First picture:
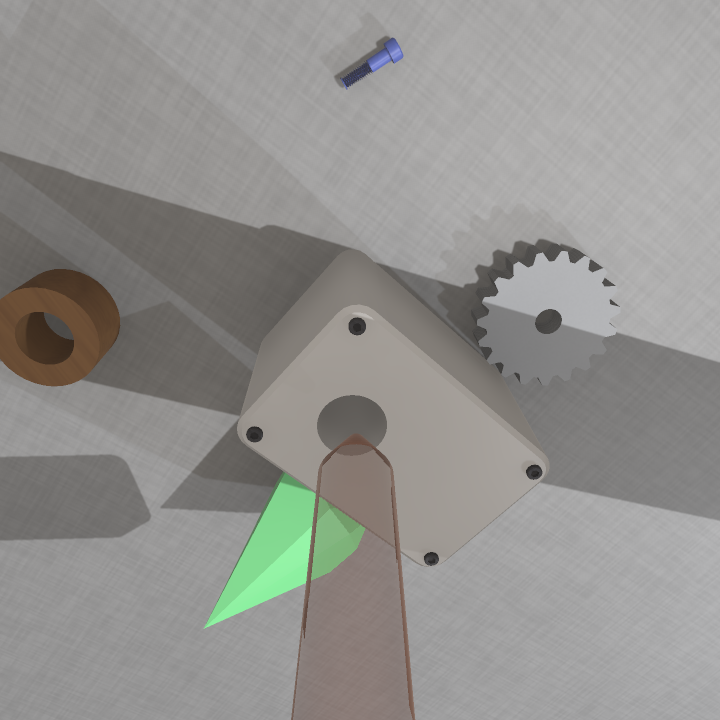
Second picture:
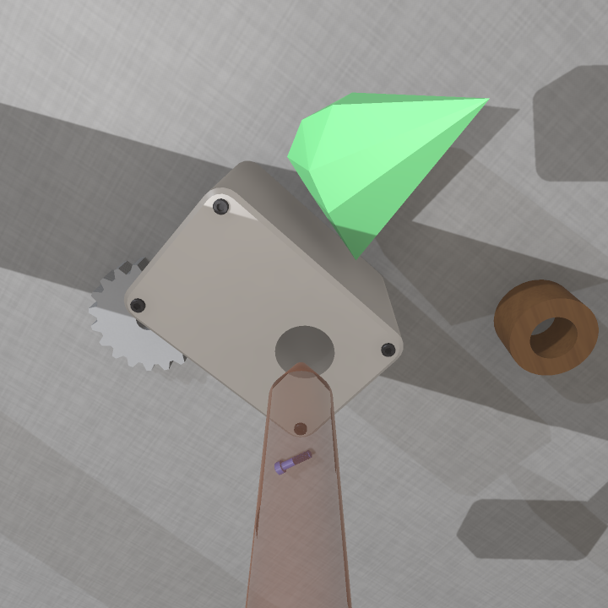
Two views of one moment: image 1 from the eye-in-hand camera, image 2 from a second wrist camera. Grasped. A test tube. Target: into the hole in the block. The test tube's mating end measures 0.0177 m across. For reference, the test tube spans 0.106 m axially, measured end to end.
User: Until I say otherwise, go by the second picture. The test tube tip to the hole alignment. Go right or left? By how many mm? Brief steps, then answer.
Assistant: Leading end at (301, 368), hole at (304, 352)
Gap along the axis ≈ 8.7 mm
Pushed straight in, it lands at (302, 354)
Its miss has a component of 2.6 px left
Scale that way ≈ 3.14 px/mm
Offset = 2.6 / 3.14 = 0.8 mm
So: right, 0.8 mm
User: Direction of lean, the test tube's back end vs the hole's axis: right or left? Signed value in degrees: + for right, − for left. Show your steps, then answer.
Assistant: Leading end at (301, 368)
50 mm back along its center line: (299, 489)
If it were straight, that would be at (291, 487)
The difference has a component of 8.1 px right
At about 4.67 px/mm, that's 8.1 / 4.67 = 1.7 mm
Its back end leans asin(1.7 / 50) = 2° that way, so its leading end points left
So: +2
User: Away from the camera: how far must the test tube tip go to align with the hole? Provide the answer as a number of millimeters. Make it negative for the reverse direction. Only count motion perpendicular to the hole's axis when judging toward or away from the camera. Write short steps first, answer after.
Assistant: The second picture: leading end at (301, 368), hole at (304, 352)
The first picture: leading end at (356, 440), hole at (352, 426)
Let g be the gap along the axis, d the offset away from the second picture's camera, and s the offset to the right in the second picture
s ≈ -0.8 mm
In the second picture it looks 4.9 mm out along the axis: 0.48 g + 0.88 d = 4.9
In the first picture it looks 3.8 mm out along the axis: 0.51 g - 0.86 d - 0.08 s = 3.8
Solving: g = 8.7 mm, d = 0.8 mm
So: -0.8
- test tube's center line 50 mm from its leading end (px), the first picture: (354, 585)
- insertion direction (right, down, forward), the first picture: [-0.03, -0.42, 0.91]
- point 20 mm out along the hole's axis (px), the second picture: (302, 386)
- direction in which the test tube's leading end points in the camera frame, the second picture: [0.00, -0.40, 0.91]
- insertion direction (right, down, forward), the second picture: [0.03, -0.39, 0.92]
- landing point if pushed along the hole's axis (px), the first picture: (355, 423)
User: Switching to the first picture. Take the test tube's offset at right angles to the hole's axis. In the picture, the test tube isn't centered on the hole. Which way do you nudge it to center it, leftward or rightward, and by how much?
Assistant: Leftward, 0.9 mm
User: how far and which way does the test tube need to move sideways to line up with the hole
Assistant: 0.9 mm left
